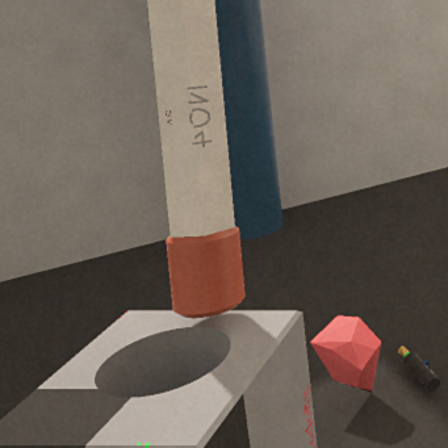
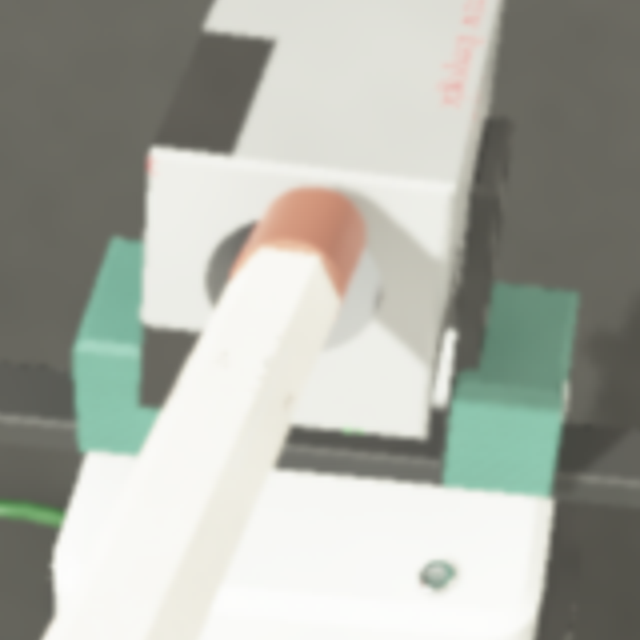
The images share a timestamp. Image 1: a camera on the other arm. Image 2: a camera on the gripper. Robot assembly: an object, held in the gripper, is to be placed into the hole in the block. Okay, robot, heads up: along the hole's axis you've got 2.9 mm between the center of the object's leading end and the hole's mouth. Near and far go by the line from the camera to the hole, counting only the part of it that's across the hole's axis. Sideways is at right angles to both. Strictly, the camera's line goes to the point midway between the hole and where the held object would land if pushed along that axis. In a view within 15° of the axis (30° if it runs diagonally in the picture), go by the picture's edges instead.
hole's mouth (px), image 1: (165, 359)
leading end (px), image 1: (210, 308)
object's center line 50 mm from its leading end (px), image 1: (181, 2)
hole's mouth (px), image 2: (293, 286)
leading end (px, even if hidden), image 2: (315, 228)
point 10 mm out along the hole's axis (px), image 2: (273, 350)
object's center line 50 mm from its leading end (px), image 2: (174, 530)
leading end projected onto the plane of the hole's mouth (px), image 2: (321, 210)
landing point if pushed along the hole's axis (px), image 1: (212, 323)
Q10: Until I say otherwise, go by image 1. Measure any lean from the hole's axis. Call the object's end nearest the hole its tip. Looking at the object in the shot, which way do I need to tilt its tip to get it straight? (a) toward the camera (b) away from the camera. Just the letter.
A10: b
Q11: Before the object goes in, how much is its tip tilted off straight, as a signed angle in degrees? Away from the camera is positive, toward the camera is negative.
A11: -9°
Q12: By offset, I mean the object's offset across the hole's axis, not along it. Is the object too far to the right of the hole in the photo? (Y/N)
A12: Y
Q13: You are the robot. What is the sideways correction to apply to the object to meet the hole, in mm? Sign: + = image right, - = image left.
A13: -7.1 mm
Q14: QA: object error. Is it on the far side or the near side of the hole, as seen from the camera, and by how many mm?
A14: Far side, 7.3 mm
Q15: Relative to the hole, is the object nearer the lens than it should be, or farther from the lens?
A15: Farther
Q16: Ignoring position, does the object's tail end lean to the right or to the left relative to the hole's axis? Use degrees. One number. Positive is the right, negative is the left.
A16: +3
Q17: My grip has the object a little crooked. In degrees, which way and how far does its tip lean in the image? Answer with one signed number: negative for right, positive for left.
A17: 3°
